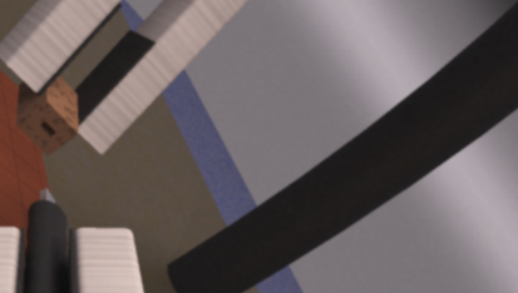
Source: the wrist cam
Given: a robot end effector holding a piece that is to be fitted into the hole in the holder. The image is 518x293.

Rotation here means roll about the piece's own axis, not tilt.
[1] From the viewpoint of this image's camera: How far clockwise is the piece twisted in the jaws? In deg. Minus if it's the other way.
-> -31

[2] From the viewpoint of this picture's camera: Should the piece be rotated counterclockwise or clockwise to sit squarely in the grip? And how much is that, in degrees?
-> 31° clockwise
